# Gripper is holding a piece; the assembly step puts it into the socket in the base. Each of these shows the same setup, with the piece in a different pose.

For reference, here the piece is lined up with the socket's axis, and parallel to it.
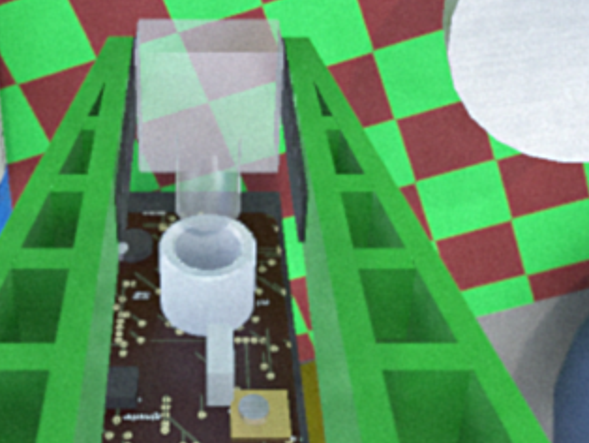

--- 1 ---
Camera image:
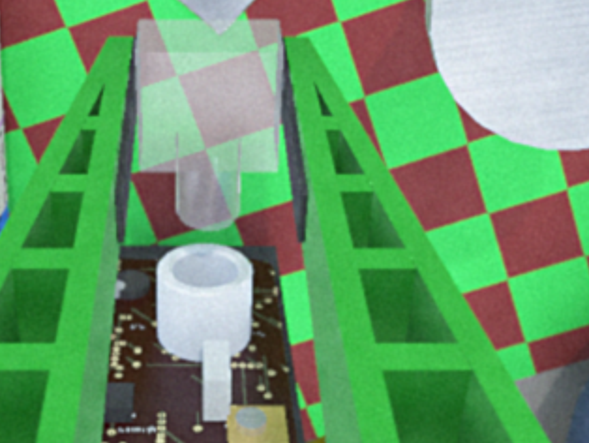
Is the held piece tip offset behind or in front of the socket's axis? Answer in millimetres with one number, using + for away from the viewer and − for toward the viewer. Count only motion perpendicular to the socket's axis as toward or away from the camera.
-1.8
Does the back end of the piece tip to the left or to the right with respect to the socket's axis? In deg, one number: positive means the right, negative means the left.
0
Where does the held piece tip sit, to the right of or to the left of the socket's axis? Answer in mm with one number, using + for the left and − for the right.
-0.4
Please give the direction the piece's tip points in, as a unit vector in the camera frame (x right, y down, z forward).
[0.00, 0.87, 0.48]

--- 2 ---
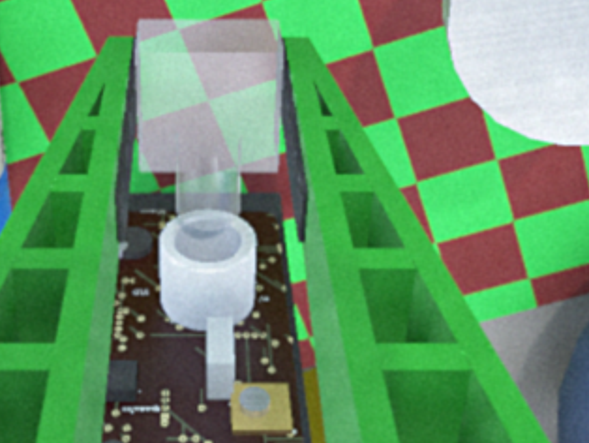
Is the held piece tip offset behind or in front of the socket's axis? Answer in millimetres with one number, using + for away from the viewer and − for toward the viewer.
0.1
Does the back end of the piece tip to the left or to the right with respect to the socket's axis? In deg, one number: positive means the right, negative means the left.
0
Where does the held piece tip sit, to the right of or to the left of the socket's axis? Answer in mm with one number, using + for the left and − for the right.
0.0
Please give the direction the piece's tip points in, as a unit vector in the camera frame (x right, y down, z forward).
[0.00, 0.87, 0.48]

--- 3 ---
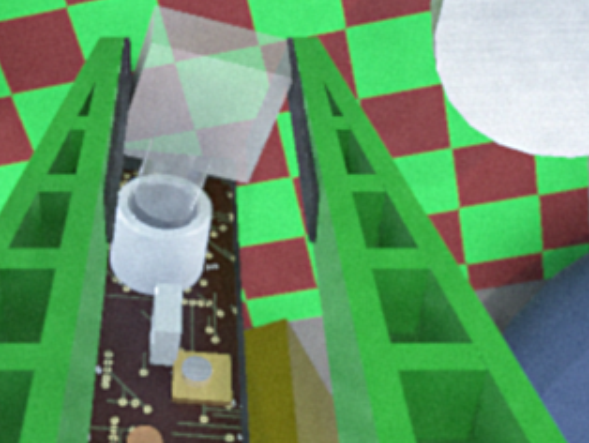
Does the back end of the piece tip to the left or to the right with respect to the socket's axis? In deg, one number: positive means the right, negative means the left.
10
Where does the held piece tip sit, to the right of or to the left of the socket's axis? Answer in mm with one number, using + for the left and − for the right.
0.3
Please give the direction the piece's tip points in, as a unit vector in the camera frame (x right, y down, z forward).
[-0.29, 0.80, 0.53]

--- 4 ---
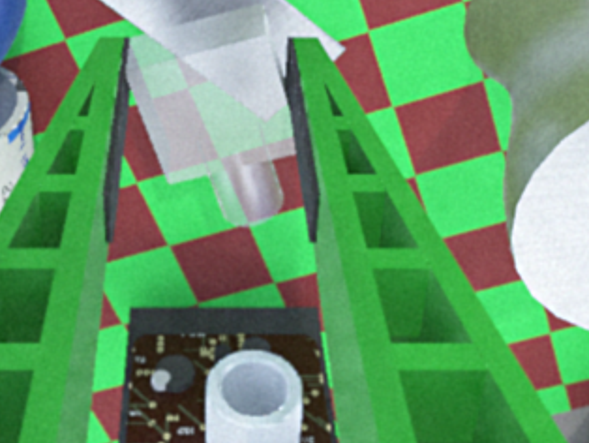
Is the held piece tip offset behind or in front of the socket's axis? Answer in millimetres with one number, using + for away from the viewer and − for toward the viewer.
12.4
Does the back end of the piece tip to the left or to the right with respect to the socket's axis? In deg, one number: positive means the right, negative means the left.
-17
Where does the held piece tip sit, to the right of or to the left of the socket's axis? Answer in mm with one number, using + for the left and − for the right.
1.4
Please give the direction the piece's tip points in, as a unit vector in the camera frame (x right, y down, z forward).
[0.29, 0.84, 0.46]
